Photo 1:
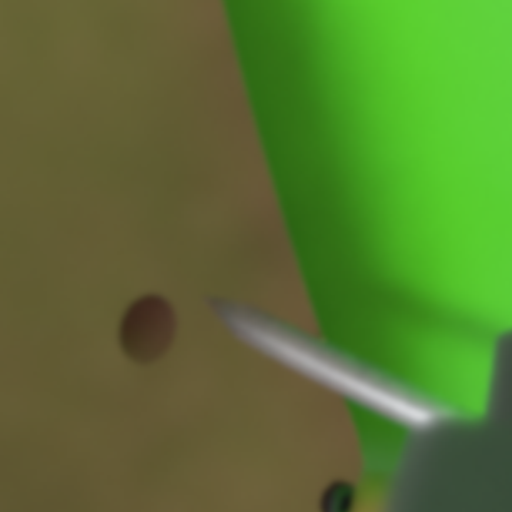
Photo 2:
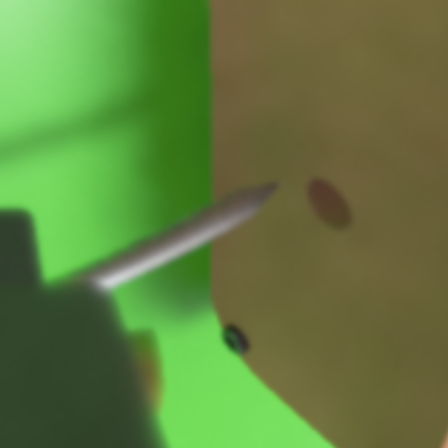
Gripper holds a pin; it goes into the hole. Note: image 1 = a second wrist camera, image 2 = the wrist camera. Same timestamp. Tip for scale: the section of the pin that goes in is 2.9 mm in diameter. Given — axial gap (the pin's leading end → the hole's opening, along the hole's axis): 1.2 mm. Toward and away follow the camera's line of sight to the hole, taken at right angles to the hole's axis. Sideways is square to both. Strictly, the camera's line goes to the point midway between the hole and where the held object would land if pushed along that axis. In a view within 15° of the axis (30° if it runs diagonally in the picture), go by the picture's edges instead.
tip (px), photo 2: [279, 183]
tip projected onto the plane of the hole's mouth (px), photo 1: [193, 293]
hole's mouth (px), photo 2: [328, 204]
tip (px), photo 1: [205, 297]

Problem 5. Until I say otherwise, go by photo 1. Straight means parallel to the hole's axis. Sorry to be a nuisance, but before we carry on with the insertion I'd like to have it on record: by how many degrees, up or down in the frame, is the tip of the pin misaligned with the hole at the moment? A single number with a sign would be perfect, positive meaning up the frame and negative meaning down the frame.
+9°

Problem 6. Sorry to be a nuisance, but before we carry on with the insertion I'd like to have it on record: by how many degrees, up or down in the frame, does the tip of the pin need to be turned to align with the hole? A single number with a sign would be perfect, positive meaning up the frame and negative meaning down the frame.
-9°
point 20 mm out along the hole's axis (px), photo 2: [129, 325]
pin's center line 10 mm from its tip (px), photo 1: [307, 354]

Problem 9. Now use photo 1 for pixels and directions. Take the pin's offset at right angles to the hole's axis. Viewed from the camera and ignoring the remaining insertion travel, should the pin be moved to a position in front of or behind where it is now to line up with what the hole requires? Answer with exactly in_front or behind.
in_front

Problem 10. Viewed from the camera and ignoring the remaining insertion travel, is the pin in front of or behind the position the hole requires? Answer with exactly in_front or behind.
behind
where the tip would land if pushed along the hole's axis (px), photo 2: [289, 176]
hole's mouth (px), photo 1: [148, 329]
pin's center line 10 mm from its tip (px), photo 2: [191, 230]
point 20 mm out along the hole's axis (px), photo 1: [370, 410]
